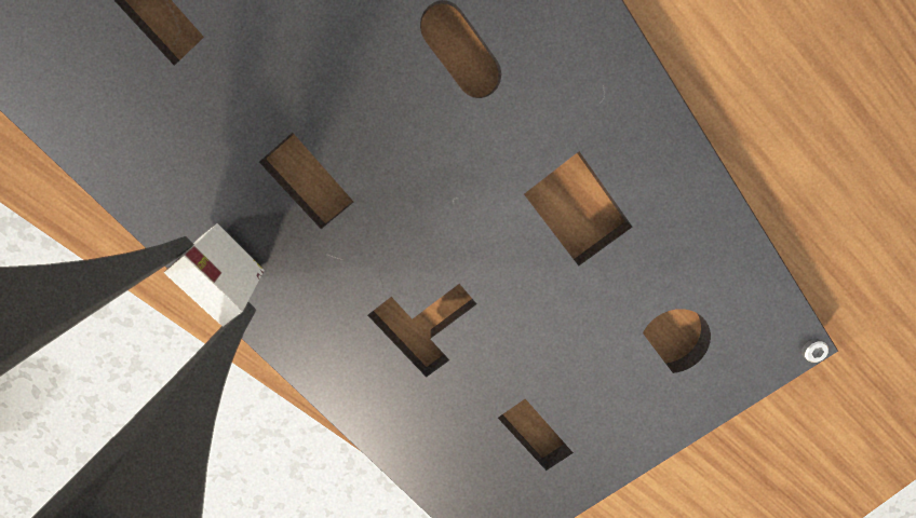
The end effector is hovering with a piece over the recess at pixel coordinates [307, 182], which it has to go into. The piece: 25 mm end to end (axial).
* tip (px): [233, 253]
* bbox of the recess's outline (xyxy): [258, 132, 354, 229]
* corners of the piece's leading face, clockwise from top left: [200, 236], [217, 223], [264, 270], [248, 283]
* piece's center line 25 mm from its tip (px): [204, 291]
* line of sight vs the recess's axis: 16.5°
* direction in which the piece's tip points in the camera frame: [-0.16, -0.33, 0.93]
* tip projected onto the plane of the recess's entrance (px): [236, 250]
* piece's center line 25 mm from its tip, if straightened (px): [188, 291]

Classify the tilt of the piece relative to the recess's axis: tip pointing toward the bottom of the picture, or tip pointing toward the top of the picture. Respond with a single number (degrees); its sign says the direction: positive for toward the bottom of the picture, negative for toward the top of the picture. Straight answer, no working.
-0.3

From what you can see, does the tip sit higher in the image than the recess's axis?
no

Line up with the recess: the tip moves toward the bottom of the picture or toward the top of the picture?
up

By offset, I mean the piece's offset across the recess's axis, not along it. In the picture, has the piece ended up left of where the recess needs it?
Yes

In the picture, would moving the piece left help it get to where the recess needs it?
No
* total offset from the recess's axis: 25.2 mm
